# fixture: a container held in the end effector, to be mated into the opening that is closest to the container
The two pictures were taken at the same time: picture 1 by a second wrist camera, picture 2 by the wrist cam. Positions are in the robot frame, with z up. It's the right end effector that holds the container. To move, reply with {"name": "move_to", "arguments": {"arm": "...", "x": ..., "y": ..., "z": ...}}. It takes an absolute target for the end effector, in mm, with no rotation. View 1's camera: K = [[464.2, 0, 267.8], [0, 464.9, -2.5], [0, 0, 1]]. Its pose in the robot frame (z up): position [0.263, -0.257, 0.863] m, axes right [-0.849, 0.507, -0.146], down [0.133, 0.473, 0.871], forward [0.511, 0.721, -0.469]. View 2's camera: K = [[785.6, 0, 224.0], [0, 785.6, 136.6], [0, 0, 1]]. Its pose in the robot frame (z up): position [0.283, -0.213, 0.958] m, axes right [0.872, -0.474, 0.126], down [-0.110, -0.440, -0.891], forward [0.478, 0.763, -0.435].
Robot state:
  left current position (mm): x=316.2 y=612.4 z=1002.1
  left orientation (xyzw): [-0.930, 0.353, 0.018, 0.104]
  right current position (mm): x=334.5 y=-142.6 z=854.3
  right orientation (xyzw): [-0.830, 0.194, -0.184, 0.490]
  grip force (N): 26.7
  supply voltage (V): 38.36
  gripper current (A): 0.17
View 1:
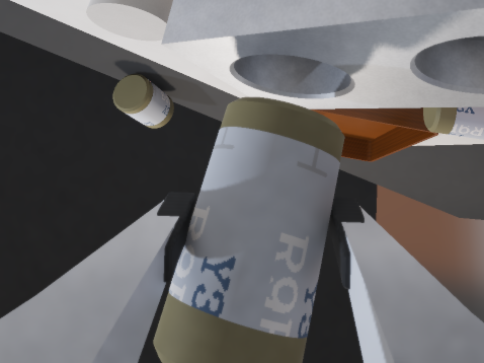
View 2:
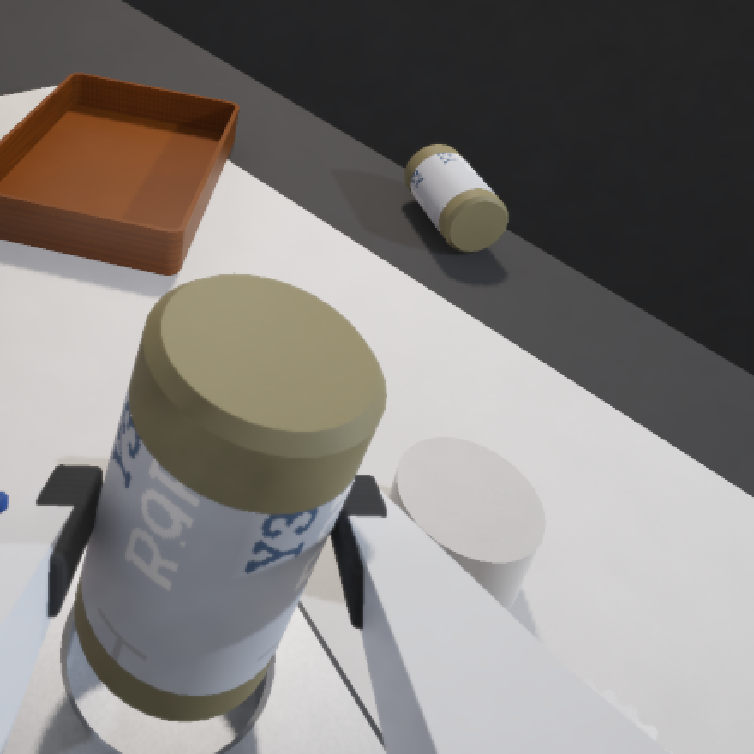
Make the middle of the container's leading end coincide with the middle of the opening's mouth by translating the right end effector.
{"name": "move_to", "arguments": {"arm": "right", "x": 335.8, "y": -140.5, "z": 842.4}}
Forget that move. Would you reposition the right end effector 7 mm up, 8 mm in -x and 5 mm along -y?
{"name": "move_to", "arguments": {"arm": "right", "x": 326.5, "y": -147.6, "z": 861.3}}
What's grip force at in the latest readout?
26.7 N
